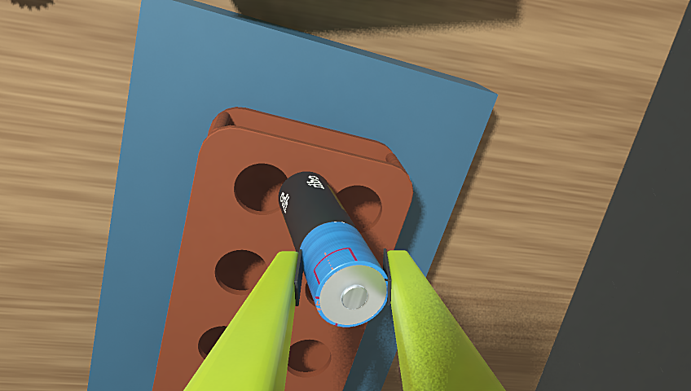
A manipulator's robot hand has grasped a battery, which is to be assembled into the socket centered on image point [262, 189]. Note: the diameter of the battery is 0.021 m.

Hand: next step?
Swing the battery's tail end 8° left, pivoting on its tip. Shift the battery 17 mm left and 1 mm away from the camera. Then guide it straight in.
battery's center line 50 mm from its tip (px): (335, 259)
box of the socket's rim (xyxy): [233, 163, 290, 215]
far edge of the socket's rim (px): (263, 215)
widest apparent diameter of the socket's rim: 57 px
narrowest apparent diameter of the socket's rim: 51 px
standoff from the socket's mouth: 11 mm
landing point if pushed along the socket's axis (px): (303, 186)
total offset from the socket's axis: 17 mm
